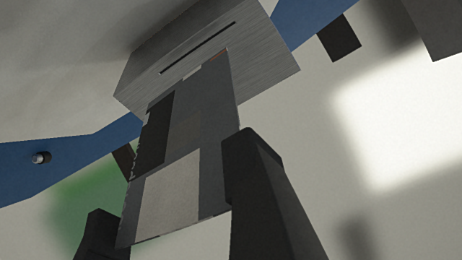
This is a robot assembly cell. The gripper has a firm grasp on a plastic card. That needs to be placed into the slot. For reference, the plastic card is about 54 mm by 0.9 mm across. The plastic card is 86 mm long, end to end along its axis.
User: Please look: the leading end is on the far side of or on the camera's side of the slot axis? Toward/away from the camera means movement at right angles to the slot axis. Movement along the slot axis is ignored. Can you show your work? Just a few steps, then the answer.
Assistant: Leading end at [184, 77], slot at [195, 49]
Gap along the axis ≈ 19.6 mm
Pushed straight in, it lands at [186, 59]
Its miss has a component of 10.5 px away from the camera
Scale that way ≈ 1.53 px/mm
Offset = 10.5 / 1.53 = 6.9 mm
Answer: Far side
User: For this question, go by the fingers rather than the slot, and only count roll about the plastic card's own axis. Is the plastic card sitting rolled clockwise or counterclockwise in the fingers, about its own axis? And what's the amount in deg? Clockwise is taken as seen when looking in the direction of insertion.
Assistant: Clockwise, 1°
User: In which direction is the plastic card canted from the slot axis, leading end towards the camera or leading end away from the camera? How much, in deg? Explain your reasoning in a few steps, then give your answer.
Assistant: If it were straight, the plastic card would be seen about 33° from end-on
It's seen about 31° from end-on
Its back end leans 33 - 31 = 2° towards the camera, so its leading end points away from the camera
Answer: Away, 2°
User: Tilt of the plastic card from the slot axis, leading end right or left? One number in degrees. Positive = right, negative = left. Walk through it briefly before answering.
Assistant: Leading end at [184, 77]
50 mm back along its center line: [177, 145]
If it were straight, that would be at [179, 148]
The difference has a component of 2.1 px left
At about 2.65 px/mm, that's 2.1 / 2.65 = 0.8 mm
Its back end leans asin(0.8 / 50) = 1° that way, so its leading end points right
Answer: +1
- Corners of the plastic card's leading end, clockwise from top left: [150, 101], [223, 48], [224, 49], [151, 102]
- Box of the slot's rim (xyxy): [160, 22, 234, 73]
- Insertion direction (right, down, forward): [0.01, -0.69, 0.73]
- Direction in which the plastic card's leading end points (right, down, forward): [0.02, -0.66, 0.75]
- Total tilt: 2°
